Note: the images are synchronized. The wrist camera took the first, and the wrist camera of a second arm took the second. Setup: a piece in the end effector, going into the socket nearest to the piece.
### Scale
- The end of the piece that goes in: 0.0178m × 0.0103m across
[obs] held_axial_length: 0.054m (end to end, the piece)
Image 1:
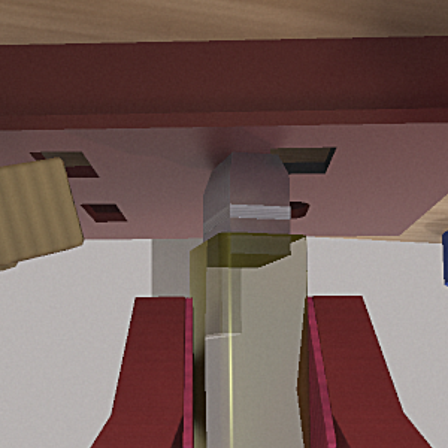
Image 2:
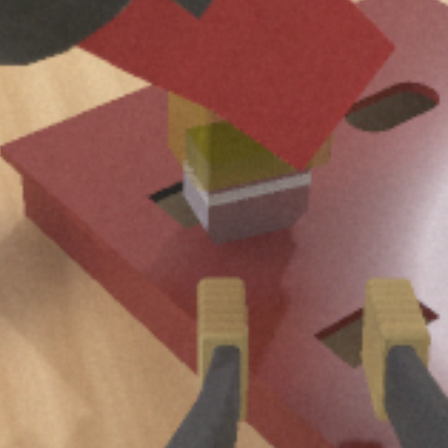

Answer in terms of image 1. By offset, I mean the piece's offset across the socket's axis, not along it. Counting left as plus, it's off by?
9.8 mm

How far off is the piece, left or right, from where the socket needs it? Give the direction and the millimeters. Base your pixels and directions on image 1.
9.8 mm left
